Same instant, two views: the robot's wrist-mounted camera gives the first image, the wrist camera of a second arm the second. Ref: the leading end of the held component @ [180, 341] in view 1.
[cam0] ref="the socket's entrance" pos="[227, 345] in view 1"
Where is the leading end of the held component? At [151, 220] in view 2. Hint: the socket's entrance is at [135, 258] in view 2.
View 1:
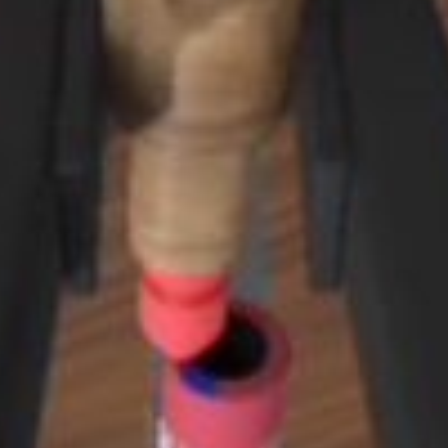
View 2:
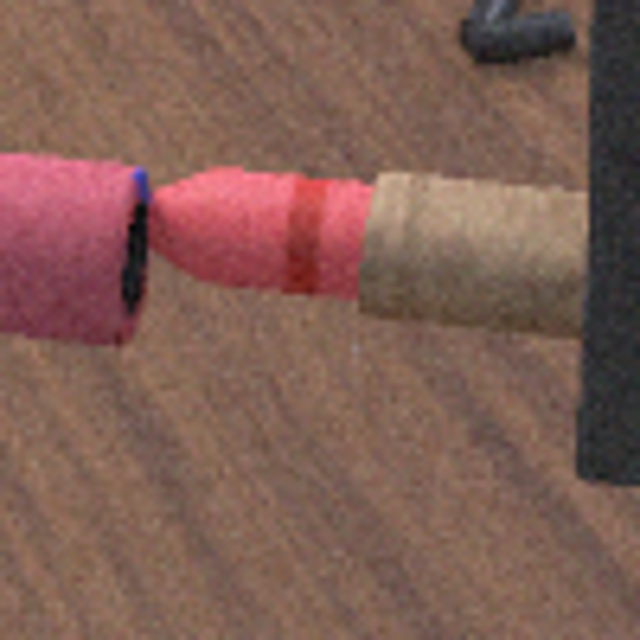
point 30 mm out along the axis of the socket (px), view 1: [247, 134]
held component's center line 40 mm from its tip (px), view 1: [199, 44]
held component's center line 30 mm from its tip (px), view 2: [569, 265]
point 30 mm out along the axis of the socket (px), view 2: [559, 304]
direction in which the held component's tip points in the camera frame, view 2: [-0.99, -0.11, 0.11]
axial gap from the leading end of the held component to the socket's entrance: 0.2 mm
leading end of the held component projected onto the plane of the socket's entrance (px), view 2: [149, 219]
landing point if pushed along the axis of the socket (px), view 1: [180, 342]
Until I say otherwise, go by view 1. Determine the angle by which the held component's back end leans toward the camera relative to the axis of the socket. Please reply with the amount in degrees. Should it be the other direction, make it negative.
0.0
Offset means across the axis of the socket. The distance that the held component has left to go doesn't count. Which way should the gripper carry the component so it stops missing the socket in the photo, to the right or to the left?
It should carry it to the right.
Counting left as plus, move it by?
-4.7 mm
